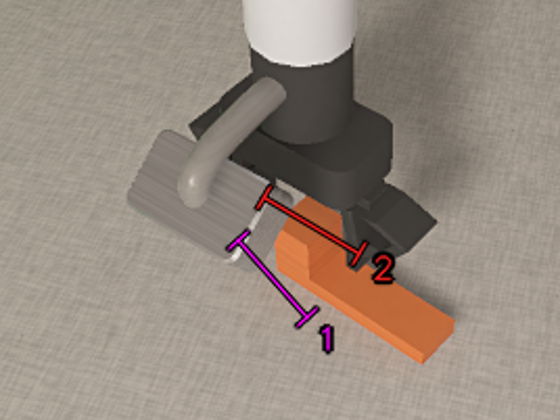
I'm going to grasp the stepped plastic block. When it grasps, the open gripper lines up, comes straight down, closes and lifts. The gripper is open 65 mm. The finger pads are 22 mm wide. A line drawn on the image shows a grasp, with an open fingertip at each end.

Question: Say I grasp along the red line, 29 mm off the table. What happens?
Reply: It's held firmly, and lifts cleanly.
